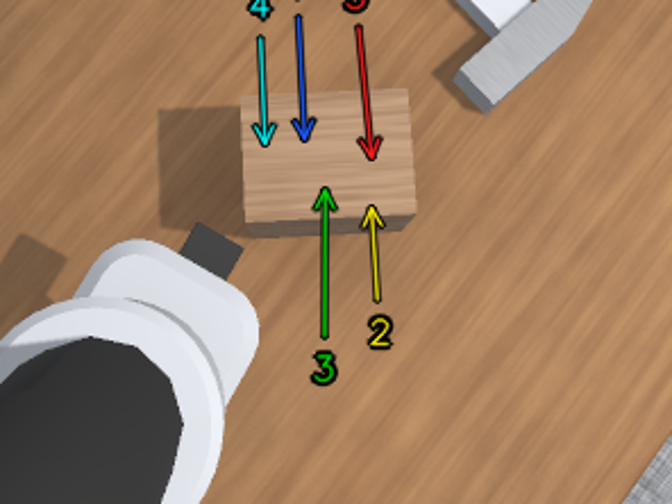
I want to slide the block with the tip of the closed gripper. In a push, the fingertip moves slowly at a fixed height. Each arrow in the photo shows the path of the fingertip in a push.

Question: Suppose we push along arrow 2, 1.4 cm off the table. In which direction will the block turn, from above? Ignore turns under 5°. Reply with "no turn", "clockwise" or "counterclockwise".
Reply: counterclockwise
